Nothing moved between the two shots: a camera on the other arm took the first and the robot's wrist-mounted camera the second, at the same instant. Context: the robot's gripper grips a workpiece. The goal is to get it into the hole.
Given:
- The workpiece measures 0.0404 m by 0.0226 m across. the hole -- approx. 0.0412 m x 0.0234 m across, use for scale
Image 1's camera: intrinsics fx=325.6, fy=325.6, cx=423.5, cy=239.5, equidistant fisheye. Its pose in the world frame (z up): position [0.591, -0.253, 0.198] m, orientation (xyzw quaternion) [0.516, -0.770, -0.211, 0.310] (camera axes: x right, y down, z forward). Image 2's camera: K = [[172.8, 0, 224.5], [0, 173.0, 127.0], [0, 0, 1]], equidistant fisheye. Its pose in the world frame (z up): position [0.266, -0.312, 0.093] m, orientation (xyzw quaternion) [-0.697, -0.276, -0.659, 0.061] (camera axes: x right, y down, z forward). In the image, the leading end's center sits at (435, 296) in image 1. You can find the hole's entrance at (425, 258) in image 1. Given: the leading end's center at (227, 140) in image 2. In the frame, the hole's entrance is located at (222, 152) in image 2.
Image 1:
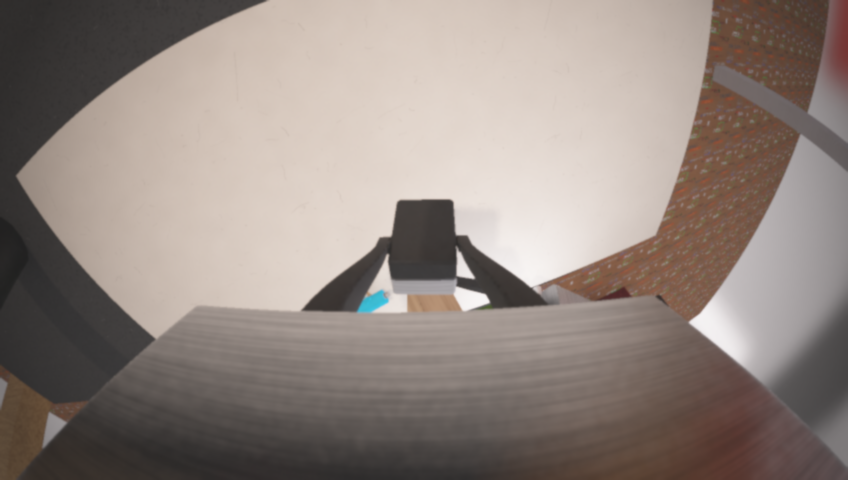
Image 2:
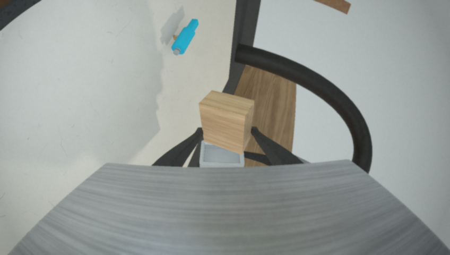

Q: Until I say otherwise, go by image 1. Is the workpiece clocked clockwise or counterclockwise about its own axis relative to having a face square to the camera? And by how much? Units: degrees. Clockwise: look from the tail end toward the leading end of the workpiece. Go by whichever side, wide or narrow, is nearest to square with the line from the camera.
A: Clockwise, 32°
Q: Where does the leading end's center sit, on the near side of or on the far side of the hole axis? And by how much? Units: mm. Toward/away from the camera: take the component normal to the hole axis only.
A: Near side, 3 mm
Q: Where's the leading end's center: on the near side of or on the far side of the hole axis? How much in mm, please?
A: Near side, 3 mm
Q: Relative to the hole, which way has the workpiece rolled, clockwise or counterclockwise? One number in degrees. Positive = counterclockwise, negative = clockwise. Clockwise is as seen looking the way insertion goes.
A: -26
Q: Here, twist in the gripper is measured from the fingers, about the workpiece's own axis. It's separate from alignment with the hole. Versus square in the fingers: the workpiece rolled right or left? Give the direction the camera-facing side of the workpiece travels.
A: Right
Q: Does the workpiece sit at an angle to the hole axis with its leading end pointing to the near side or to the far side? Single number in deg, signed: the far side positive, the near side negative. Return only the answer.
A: -6
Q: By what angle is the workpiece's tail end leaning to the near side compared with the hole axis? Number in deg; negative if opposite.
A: -6
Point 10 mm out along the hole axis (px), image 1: (426, 270)
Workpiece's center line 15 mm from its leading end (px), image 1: (434, 307)
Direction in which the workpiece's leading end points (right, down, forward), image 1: [0.04, -0.65, -0.76]
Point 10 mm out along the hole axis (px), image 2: (222, 147)
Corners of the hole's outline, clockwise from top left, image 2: (205, 143), (239, 145), (240, 161), (203, 160)
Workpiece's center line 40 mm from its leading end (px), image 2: (226, 107)
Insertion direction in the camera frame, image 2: [-0.08, 0.66, 0.75]
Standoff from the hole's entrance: 32 mm
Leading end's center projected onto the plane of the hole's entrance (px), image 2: (224, 156)
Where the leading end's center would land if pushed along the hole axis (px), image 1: (435, 262)
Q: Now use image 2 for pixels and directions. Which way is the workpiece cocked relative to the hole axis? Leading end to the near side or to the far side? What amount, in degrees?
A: Near side, 4°
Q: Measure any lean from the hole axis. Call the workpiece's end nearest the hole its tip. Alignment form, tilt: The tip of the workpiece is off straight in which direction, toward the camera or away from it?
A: The tip is off straight by 4° toward the camera.
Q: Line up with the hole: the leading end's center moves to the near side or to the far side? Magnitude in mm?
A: Far side, 5 mm
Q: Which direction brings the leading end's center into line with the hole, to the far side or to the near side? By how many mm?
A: Far side, 5 mm
